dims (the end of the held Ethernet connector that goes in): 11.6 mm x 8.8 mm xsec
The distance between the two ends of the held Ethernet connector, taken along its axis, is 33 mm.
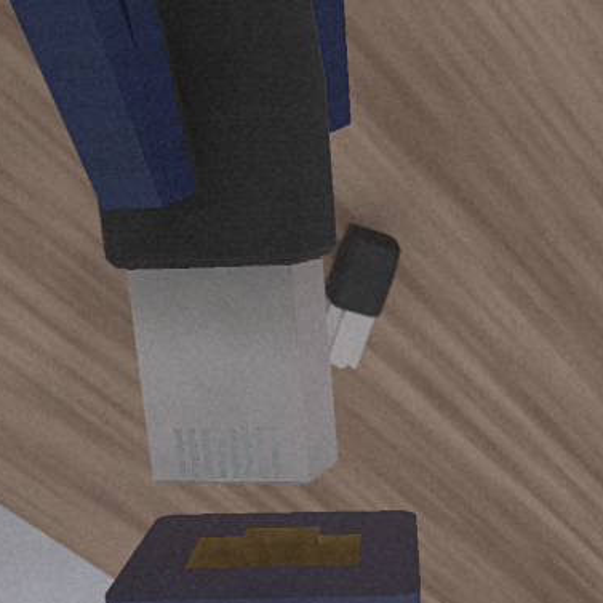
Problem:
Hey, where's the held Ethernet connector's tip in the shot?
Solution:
[248, 473]
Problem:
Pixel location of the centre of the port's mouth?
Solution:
[276, 550]
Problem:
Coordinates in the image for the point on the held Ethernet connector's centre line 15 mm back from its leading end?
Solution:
[226, 260]
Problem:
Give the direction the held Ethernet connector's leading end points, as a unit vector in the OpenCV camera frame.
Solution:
[0.04, 0.95, 0.31]
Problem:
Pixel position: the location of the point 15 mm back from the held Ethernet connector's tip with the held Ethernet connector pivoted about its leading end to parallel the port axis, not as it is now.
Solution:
[234, 260]
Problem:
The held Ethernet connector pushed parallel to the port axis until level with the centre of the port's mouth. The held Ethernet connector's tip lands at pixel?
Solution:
[253, 551]
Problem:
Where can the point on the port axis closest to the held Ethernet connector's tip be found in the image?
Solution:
[272, 472]
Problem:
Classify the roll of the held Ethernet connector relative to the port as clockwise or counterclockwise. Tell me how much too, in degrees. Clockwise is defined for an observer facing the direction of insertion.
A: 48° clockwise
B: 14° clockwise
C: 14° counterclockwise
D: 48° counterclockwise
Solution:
B
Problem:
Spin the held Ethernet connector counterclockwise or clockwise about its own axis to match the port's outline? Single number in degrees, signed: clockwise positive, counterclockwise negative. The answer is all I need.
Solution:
-14
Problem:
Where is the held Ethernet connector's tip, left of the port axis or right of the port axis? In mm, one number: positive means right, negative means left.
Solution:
-2
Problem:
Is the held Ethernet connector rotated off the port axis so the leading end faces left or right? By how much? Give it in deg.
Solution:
2° right
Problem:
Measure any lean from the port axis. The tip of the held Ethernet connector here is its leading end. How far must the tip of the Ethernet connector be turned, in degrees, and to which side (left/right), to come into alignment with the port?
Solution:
2 degrees, left
